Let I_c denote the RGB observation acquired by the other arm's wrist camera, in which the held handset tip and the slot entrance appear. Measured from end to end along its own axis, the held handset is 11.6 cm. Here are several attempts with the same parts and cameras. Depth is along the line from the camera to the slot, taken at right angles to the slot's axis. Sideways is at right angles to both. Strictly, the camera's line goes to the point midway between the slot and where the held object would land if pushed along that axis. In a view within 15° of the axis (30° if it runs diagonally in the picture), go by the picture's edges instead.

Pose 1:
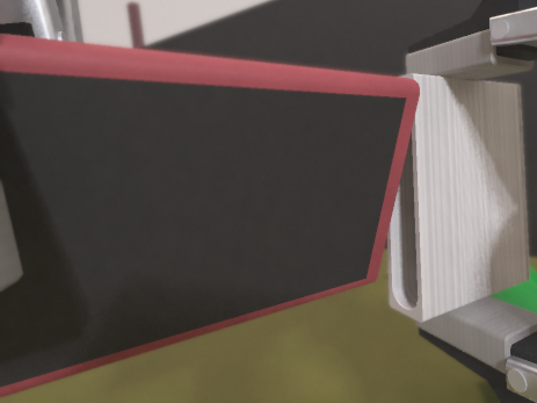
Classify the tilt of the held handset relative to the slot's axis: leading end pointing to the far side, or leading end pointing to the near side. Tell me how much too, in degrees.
far side, 2.5°
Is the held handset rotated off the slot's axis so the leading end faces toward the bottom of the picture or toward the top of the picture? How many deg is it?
up, 0.3°
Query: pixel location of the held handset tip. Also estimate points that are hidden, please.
(390, 185)

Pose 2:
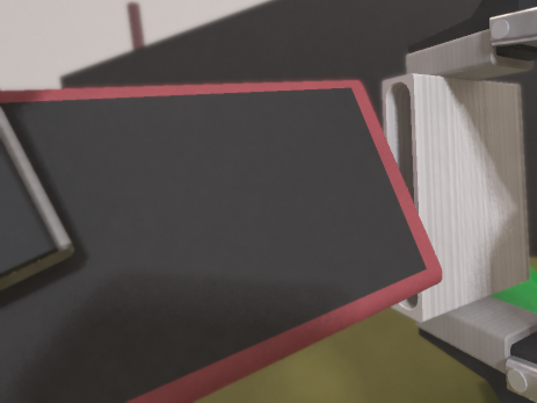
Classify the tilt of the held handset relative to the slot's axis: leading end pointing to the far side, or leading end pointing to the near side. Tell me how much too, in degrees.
far side, 0.3°
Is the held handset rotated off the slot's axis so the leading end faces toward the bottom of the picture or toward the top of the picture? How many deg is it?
up, 5.6°
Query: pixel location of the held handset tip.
(392, 173)

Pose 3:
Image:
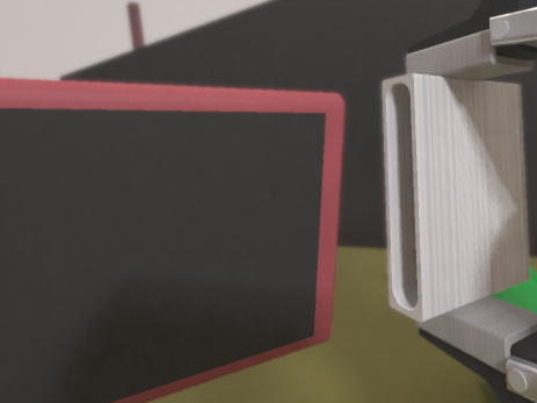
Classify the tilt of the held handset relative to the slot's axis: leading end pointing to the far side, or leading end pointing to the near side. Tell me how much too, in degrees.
near side, 2.3°
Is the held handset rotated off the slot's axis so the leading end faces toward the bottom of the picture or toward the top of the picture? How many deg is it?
down, 0.3°
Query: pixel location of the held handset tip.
(331, 218)

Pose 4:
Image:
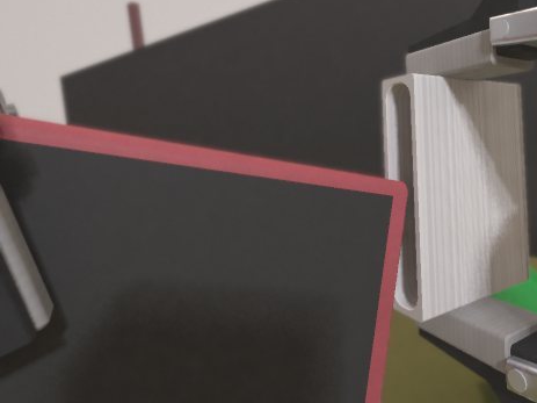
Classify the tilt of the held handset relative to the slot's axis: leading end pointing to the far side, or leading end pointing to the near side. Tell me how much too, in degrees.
near side, 1.2°
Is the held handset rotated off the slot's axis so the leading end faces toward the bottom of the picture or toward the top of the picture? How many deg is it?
down, 13.3°
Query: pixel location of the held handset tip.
(387, 294)
